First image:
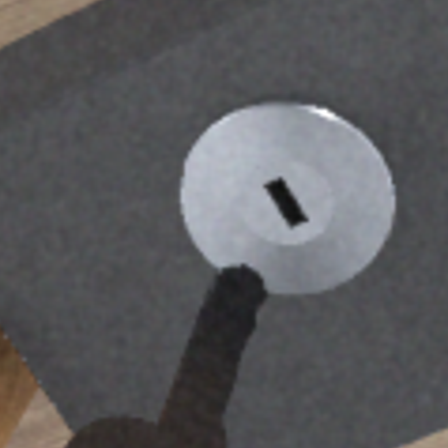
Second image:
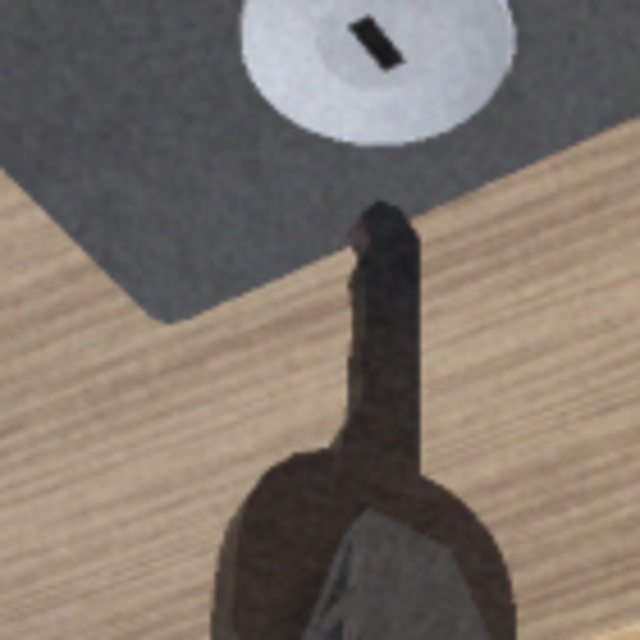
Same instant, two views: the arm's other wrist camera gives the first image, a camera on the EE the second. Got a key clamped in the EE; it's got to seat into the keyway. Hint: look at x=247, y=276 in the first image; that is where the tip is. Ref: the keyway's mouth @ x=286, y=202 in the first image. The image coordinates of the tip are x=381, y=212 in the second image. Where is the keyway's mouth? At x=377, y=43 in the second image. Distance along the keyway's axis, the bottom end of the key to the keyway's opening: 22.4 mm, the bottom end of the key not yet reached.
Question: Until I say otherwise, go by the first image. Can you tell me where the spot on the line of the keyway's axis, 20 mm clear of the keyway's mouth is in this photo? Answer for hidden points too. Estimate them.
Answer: x=266, y=288
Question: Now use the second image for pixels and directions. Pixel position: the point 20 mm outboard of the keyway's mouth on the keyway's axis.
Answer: x=361, y=171
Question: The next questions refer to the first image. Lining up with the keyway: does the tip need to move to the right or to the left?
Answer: right
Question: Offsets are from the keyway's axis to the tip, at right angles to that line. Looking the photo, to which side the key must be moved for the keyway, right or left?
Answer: Right
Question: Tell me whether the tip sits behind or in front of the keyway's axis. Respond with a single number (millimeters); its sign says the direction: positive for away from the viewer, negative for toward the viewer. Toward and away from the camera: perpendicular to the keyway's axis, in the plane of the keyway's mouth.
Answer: -2.9
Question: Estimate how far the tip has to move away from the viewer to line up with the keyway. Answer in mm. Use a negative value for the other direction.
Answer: 2.9
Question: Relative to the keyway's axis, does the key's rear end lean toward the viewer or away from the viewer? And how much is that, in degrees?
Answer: 1° away
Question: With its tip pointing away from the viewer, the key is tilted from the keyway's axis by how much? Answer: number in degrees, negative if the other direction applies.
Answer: -1
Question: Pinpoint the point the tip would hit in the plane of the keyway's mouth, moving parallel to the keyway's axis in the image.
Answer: x=271, y=180
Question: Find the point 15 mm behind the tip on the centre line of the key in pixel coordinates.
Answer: x=220, y=355
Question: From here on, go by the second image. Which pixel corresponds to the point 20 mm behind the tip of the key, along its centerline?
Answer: x=377, y=372
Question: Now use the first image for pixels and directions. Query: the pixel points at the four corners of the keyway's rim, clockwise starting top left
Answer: x=262, y=184, x=282, y=175, x=309, y=220, x=290, y=229
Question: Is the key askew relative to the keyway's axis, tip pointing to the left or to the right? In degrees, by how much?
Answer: 3° right
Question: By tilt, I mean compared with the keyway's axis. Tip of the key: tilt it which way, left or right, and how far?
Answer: 3° to the left
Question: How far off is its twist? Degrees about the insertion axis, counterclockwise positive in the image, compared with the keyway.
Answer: +30
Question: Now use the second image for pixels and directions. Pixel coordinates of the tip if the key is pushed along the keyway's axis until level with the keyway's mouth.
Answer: x=397, y=66
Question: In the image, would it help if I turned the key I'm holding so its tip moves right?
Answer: Yes
